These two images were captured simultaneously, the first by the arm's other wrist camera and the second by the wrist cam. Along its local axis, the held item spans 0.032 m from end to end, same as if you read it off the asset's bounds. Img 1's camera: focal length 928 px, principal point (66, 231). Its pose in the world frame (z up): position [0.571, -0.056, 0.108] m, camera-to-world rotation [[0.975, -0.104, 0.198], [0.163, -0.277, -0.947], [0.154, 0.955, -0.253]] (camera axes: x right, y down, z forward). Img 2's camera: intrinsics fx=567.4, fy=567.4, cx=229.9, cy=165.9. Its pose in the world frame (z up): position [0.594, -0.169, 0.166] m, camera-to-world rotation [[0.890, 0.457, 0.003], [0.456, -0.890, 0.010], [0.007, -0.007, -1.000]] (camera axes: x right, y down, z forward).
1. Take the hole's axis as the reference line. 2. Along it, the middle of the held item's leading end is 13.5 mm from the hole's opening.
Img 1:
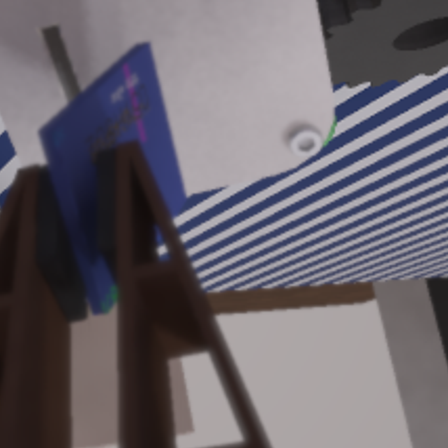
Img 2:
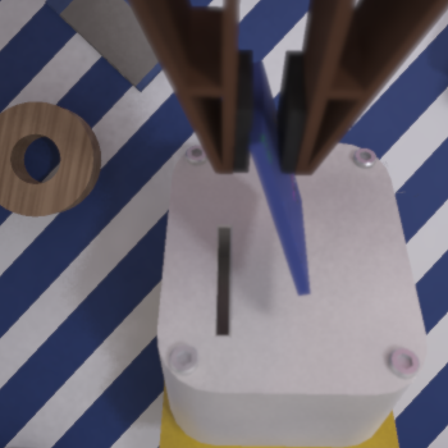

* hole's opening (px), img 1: (73, 97)
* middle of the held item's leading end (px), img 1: (162, 123)
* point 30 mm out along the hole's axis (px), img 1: (60, 209)
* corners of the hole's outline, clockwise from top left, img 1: (40, 30), (56, 25), (104, 159), (89, 162)
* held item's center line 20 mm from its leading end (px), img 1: (111, 183)
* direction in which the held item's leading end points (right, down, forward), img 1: [0.41, -0.46, 0.79]
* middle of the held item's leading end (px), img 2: (300, 244)
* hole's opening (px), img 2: (223, 276)
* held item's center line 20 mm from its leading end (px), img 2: (274, 159)
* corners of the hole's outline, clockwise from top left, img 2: (218, 226), (230, 226), (229, 334), (215, 334)
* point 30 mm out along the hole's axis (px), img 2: (225, 184)
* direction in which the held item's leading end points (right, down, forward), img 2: [0.28, 0.77, 0.58]
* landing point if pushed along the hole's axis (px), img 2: (292, 280)
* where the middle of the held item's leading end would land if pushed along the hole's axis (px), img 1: (161, 78)
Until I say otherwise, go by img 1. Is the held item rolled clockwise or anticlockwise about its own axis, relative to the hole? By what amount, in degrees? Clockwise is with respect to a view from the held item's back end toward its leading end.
0°
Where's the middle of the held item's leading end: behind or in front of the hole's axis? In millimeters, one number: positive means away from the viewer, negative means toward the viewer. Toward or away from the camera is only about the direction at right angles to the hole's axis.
-4
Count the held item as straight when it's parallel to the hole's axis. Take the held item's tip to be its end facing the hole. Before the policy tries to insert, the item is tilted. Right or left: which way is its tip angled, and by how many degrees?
Right, 20 degrees
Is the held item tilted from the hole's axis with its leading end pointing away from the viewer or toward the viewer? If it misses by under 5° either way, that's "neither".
away
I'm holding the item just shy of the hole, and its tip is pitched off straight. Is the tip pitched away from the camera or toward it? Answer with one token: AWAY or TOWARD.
AWAY
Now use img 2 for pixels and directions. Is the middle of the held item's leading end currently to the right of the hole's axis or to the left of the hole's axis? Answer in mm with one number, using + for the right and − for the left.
14
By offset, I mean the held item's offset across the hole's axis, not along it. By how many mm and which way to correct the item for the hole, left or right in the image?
14 mm left
